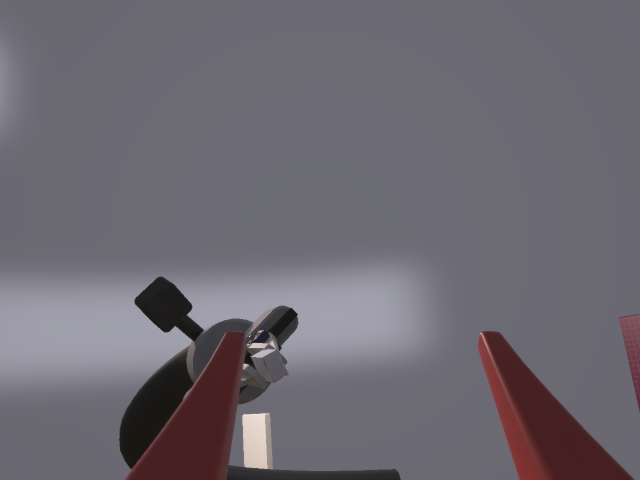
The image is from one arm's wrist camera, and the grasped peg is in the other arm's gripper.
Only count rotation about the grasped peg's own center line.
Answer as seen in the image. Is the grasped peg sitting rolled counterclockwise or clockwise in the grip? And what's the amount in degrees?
19° clockwise
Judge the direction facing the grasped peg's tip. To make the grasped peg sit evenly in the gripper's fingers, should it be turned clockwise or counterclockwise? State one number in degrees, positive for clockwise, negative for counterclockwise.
-19
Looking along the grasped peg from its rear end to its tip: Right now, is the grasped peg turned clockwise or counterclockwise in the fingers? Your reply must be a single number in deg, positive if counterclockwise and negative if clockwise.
19
